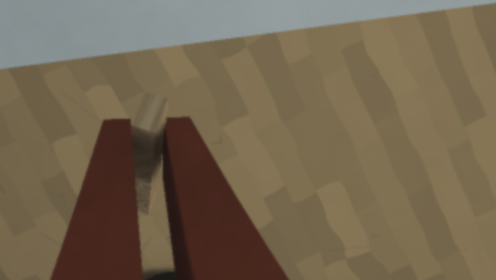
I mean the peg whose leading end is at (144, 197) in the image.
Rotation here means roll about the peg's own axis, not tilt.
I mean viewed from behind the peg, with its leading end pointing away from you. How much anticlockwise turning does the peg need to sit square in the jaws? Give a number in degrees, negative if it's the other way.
22
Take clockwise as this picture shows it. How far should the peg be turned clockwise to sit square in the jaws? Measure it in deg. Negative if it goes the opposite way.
-22
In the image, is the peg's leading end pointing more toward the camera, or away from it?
Away
